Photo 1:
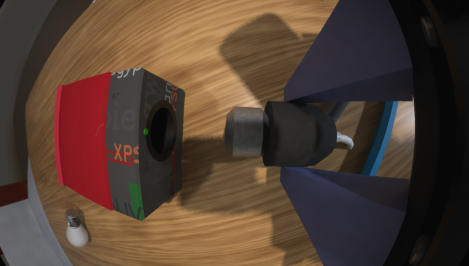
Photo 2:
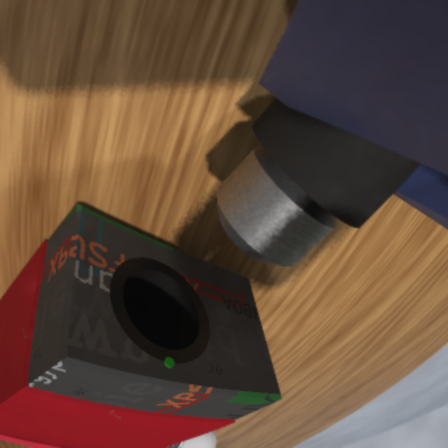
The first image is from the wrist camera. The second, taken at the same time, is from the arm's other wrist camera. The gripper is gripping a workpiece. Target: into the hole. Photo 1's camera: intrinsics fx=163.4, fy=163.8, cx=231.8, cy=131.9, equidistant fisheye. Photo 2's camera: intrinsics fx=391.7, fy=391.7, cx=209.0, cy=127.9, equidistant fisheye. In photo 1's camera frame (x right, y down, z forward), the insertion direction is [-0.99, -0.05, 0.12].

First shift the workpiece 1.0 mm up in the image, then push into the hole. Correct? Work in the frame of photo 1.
No. That move goes the wrong way. Tilt the workpiece's rear end 5° towards the camera, pivoting on its tip. Move the workpiece 1.0 mm down in the image. Then slide it straight in.
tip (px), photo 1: (226, 131)
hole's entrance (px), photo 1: (163, 130)
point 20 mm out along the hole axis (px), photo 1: (213, 133)
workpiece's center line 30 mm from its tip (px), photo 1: (308, 135)
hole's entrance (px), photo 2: (162, 308)
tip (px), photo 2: (248, 234)
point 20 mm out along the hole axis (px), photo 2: (233, 252)
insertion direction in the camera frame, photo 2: [-0.65, 0.69, 0.32]
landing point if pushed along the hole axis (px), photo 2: (158, 306)
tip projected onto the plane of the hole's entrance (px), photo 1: (163, 128)
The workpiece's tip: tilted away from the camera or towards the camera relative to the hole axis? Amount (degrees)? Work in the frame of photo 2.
towards, 3°
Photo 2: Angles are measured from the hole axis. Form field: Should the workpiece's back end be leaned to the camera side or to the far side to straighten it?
The back end should be leaned 3° to the camera side.
